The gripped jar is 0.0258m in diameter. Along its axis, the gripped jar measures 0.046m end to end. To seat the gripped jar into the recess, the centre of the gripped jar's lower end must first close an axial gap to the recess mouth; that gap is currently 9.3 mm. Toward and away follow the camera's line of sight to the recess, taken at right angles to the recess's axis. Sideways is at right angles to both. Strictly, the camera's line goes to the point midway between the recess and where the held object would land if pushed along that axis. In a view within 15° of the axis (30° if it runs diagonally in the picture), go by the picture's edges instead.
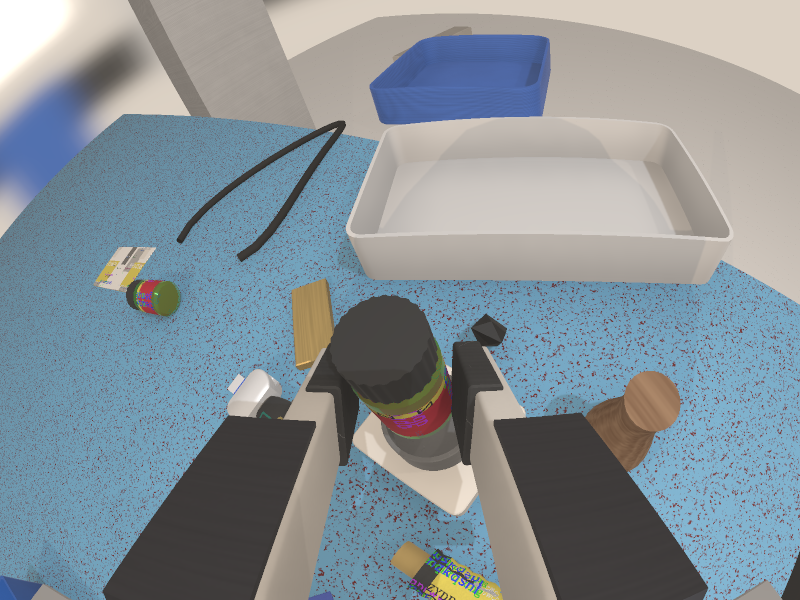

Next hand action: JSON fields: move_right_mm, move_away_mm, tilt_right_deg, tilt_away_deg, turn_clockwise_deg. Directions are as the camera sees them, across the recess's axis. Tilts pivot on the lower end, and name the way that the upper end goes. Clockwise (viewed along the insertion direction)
{"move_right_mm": 1.2, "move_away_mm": -1.7, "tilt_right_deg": 1, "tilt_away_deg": 0, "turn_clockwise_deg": 0}
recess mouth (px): (427, 414)
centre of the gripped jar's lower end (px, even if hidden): (418, 403)
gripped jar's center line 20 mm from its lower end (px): (404, 381)
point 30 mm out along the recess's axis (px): (411, 382)
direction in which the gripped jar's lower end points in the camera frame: [0.24, 0.56, 0.79]
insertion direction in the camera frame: [0.23, 0.57, 0.79]
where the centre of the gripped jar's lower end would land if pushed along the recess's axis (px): (422, 412)
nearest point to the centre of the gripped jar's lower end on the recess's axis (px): (423, 406)
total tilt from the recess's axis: 1°
